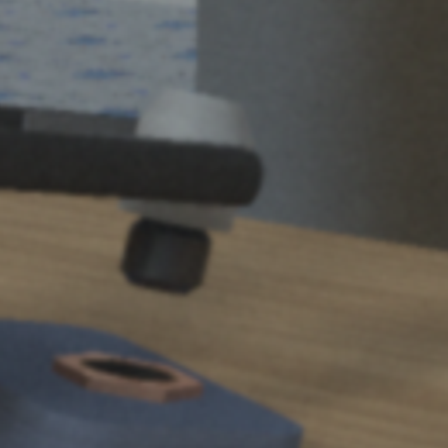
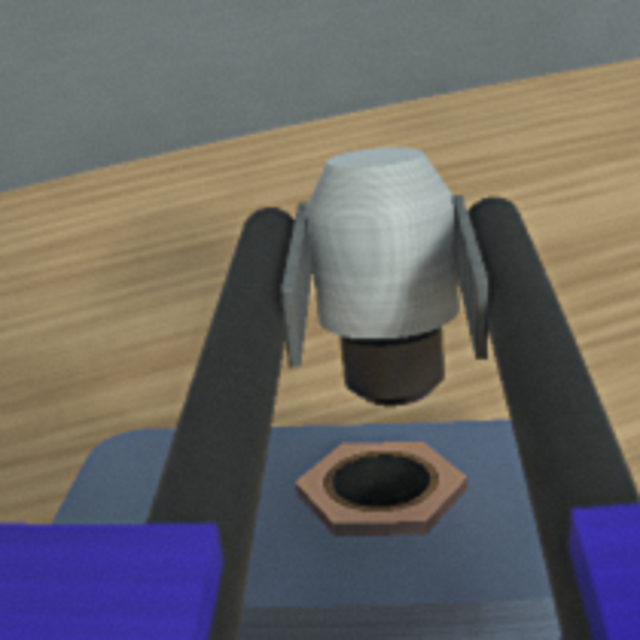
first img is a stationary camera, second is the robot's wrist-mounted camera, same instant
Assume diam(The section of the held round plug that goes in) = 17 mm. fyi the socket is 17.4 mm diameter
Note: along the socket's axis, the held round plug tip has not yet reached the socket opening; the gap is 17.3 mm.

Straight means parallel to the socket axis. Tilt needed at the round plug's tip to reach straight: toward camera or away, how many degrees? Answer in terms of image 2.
Away, 3°
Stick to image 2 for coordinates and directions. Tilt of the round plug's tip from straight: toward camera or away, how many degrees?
Toward, 3°
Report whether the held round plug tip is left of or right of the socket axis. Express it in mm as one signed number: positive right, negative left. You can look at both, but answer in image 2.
3
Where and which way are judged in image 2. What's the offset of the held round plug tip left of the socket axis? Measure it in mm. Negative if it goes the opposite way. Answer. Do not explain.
-3
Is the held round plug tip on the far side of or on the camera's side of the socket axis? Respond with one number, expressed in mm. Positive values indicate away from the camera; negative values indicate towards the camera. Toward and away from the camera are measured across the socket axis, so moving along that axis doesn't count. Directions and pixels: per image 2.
0
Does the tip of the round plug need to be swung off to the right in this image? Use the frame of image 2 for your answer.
No.
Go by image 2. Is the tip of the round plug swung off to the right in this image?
Yes.
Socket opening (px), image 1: (129, 370)
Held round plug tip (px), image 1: (157, 289)
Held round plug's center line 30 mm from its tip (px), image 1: (193, 142)
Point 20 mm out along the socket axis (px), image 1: (151, 272)
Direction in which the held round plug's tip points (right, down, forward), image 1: [-0.21, 0.97, -0.13]
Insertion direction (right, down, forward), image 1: [-0.21, 0.98, -0.07]
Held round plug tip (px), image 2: (395, 390)
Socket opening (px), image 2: (381, 479)
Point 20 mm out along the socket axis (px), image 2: (376, 378)
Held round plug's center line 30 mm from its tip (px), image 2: (380, 216)
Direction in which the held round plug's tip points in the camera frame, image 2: [0.10, 0.95, 0.30]
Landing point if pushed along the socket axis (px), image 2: (399, 478)
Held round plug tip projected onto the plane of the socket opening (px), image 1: (138, 374)
